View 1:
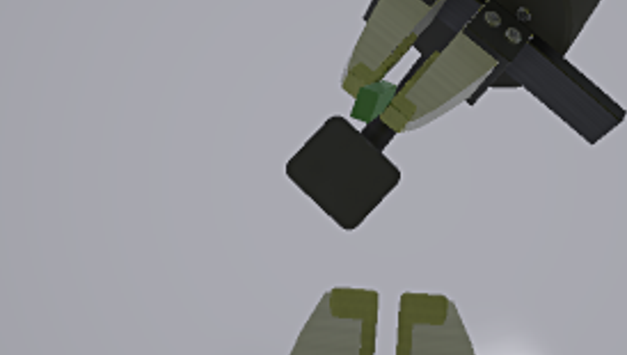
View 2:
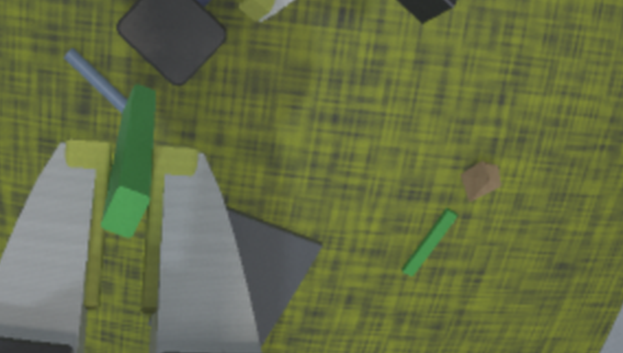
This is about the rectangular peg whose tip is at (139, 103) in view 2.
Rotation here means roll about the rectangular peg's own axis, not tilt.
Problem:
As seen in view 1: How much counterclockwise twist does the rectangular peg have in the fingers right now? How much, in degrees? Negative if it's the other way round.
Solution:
18

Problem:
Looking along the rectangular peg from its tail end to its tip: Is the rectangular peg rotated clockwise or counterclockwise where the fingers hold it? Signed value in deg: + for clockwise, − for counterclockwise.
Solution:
18
